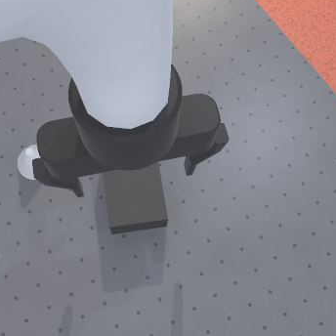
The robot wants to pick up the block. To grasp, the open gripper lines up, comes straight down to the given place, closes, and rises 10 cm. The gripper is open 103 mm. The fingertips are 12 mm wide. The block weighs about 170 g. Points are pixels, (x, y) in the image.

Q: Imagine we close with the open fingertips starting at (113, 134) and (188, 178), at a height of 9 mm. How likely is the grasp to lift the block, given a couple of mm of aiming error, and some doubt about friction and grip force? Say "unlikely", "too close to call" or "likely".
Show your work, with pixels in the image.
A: Way in: clear.
The fingers overlap it by 25 mm from their tips.
They meet a corner or a slope.
That's too steep for friction to hold.
Answer: unlikely
